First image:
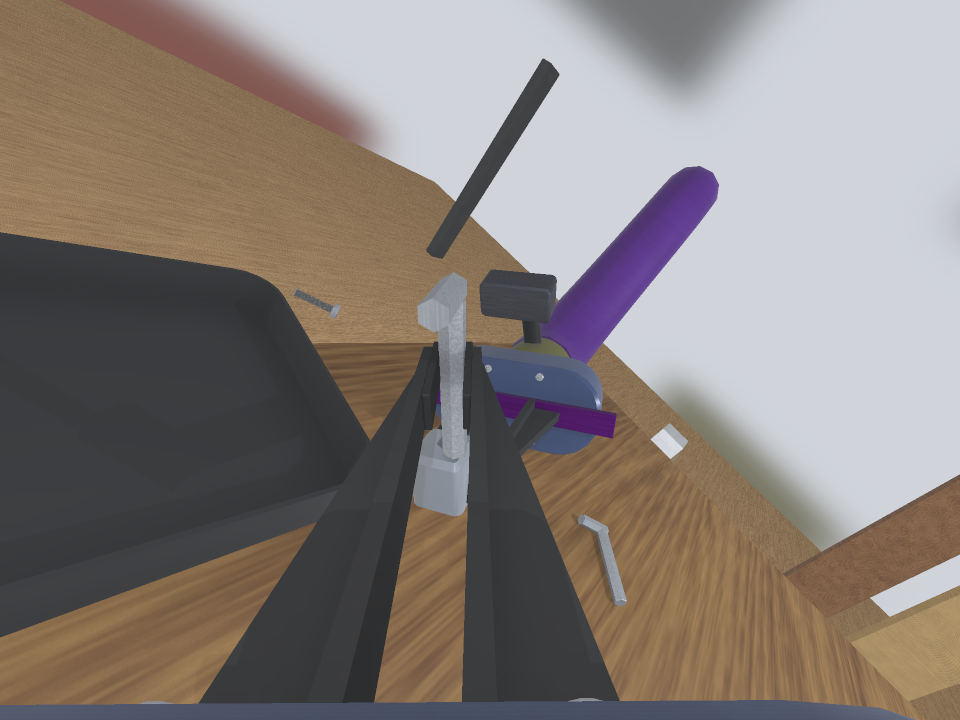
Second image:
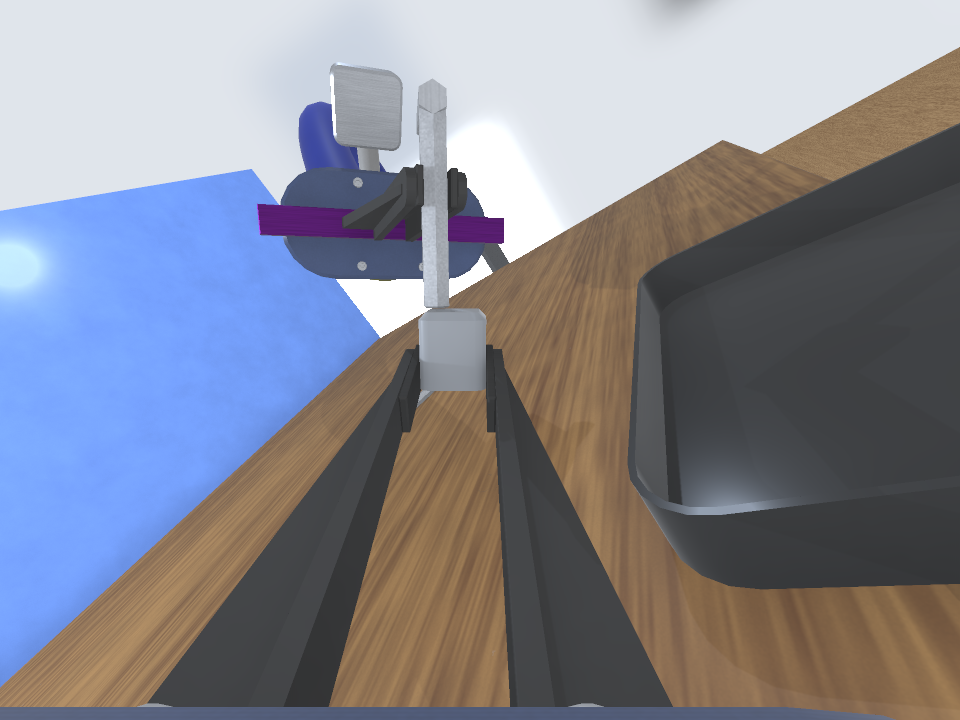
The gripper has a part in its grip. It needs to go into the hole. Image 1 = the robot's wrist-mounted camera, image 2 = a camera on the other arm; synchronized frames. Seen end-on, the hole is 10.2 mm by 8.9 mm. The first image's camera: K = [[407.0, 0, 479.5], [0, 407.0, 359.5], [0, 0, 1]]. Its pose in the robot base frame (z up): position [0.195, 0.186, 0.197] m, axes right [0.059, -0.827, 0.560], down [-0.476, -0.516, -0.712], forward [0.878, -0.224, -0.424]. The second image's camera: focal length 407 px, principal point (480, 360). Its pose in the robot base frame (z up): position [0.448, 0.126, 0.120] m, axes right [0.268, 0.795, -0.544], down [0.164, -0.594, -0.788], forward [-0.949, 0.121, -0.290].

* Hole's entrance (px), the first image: (449, 442)
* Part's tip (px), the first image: (455, 452)
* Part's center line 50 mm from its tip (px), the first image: (452, 328)
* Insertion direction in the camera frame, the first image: [0.00, 0.89, 0.45]
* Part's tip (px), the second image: (436, 307)
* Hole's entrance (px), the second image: (449, 310)
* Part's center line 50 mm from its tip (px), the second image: (432, 146)
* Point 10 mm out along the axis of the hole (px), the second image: (449, 279)
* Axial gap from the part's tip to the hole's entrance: 0.07 cm
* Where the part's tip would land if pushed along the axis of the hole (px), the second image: (436, 309)
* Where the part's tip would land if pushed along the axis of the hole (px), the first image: (455, 454)
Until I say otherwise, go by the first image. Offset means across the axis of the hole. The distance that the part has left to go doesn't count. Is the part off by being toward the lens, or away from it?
Toward the lens, 7.2 mm.
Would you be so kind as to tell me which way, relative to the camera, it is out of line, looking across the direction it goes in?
Toward the camera
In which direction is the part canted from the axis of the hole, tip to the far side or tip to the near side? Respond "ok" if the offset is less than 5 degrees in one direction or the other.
ok
